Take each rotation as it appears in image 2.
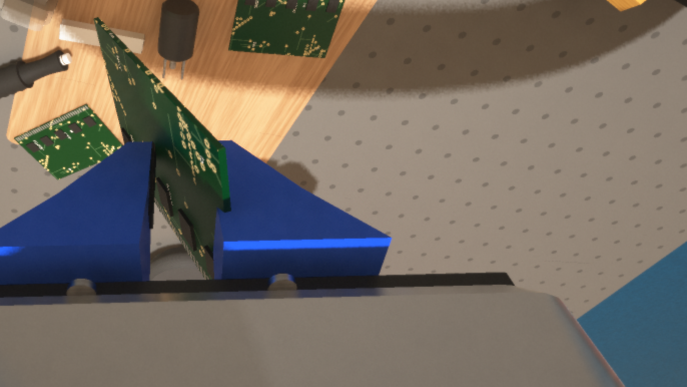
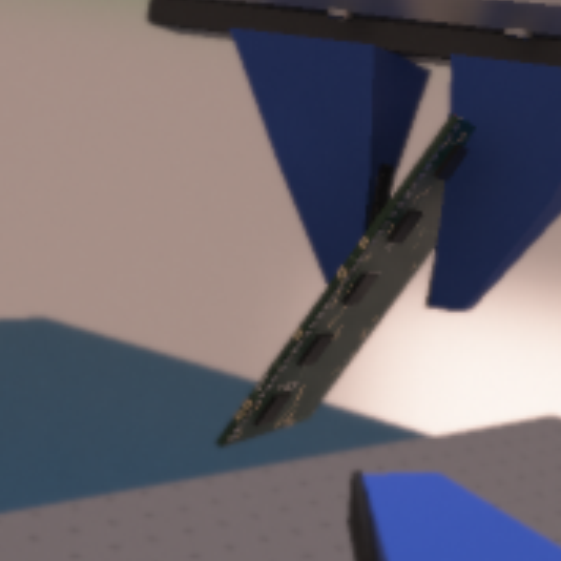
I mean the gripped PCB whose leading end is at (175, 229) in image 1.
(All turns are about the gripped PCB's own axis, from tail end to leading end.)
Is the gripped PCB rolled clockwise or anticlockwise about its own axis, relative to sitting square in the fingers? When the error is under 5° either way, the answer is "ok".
Clockwise
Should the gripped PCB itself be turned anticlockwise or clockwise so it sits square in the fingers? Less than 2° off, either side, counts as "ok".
Anticlockwise
